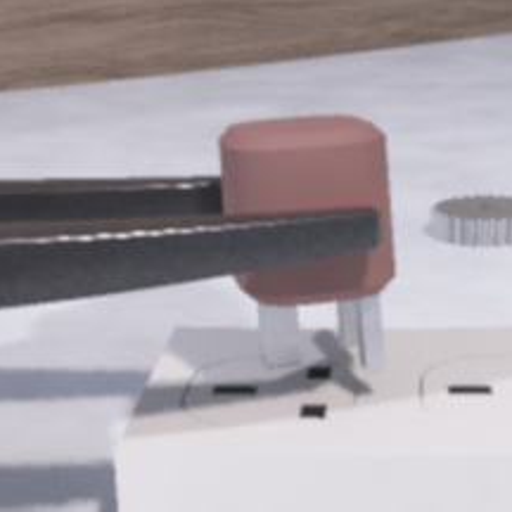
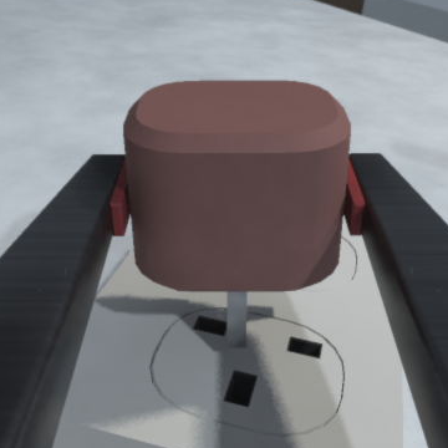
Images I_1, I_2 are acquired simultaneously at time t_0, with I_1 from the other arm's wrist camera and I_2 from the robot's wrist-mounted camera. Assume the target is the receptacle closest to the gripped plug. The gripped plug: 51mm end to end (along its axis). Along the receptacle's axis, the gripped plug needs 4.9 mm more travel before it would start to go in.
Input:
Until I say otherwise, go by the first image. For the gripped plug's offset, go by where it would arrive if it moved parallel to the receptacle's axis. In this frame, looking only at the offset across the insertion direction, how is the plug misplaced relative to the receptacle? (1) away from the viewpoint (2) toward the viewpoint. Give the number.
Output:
1
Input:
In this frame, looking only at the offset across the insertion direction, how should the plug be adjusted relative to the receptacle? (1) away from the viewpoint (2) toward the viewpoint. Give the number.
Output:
2
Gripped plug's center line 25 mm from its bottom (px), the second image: (236, 220)
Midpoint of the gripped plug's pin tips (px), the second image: (236, 313)
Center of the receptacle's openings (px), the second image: (248, 363)
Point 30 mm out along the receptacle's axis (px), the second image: (263, 245)
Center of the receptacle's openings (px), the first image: (270, 390)
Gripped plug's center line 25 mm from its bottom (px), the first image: (308, 247)
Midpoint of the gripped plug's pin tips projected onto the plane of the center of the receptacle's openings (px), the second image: (234, 330)
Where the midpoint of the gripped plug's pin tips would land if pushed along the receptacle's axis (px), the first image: (318, 381)
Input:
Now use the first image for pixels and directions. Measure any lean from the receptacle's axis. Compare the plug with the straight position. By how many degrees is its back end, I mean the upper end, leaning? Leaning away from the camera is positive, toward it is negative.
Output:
+5°
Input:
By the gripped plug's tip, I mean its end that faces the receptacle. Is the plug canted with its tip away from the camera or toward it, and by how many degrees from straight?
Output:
Tip toward the camera, 5°
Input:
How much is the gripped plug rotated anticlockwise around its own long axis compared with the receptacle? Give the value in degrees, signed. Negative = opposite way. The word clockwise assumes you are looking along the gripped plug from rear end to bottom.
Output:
14
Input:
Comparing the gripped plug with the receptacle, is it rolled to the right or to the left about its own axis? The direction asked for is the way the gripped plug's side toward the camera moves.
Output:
Right
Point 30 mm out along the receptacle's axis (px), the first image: (266, 255)
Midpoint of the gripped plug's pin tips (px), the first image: (317, 360)
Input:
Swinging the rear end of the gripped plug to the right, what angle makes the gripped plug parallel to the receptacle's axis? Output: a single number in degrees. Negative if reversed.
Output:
3
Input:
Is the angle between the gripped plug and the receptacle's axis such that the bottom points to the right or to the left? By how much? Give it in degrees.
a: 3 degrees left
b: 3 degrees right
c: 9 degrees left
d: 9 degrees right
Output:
b
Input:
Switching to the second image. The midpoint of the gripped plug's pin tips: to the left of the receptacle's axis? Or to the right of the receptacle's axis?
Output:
Left
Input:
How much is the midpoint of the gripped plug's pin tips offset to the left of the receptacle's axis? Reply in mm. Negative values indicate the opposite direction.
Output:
4
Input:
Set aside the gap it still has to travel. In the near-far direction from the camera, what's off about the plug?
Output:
It's too far from the camera.
